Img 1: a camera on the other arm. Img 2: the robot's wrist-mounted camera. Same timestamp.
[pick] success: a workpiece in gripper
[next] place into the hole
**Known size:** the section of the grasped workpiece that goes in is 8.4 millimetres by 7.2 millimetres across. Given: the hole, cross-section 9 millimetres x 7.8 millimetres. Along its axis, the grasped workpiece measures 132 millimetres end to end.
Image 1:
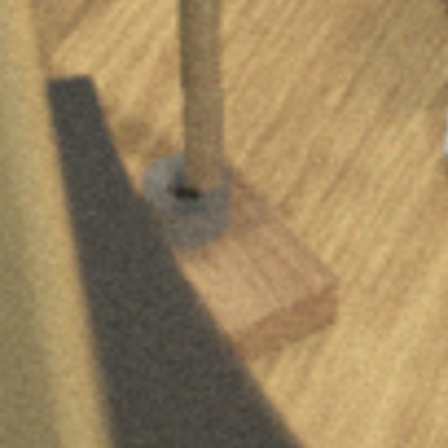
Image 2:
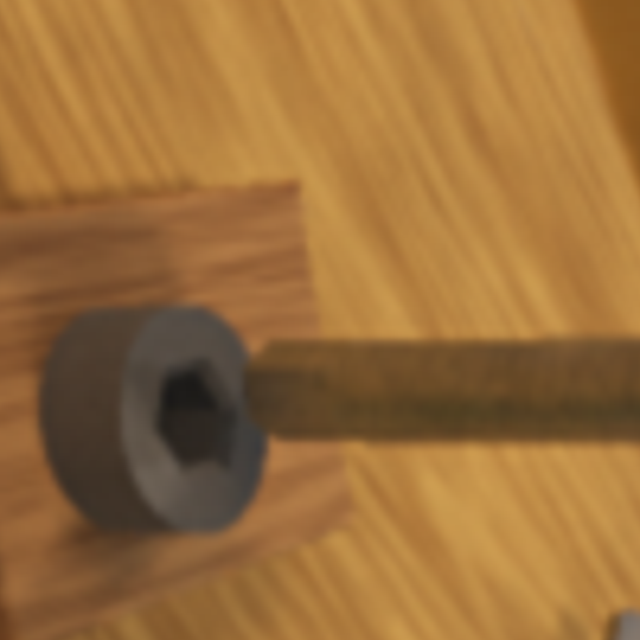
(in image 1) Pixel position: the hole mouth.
(186, 184)

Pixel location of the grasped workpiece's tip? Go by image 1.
(204, 180)

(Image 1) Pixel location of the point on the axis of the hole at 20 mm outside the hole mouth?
(186, 116)

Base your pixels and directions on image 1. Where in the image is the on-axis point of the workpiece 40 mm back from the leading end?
(200, 38)

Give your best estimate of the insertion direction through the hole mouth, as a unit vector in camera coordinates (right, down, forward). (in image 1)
[0.04, 0.71, 0.71]

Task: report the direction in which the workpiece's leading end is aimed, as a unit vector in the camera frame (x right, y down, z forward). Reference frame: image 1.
[0.07, 0.70, 0.71]

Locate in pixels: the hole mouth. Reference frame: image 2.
(197, 419)

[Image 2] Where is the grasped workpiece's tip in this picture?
(267, 390)

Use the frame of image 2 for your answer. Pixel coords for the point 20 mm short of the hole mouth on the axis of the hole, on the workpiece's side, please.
(379, 416)

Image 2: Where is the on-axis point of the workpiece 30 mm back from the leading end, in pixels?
(560, 391)

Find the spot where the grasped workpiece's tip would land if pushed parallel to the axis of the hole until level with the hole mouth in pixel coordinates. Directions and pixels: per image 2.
(229, 391)

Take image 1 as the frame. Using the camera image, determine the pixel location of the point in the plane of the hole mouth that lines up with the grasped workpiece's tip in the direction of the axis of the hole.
(204, 195)

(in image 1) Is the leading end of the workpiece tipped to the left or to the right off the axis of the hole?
right

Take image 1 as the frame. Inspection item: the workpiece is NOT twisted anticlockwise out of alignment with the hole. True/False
False

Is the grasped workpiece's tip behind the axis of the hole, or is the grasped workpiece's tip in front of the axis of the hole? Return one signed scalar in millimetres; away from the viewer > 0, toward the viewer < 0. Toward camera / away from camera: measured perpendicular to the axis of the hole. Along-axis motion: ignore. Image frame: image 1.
-3

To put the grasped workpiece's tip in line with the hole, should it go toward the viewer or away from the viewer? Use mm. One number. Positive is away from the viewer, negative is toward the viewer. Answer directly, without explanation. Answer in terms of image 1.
3

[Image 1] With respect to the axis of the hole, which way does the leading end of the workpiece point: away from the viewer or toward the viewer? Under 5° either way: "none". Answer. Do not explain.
none
